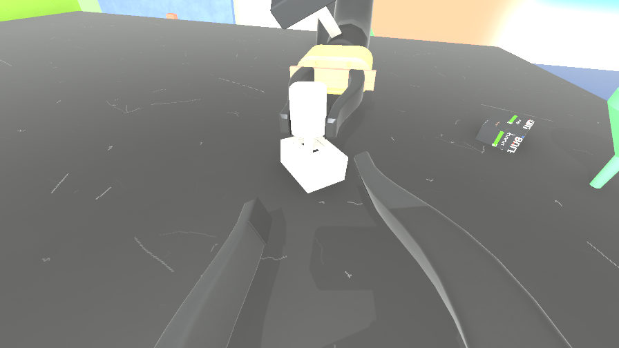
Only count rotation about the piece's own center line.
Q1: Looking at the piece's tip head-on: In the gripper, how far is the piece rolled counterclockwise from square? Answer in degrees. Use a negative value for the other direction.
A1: -10
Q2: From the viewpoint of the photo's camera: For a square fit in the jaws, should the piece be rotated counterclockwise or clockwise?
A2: clockwise
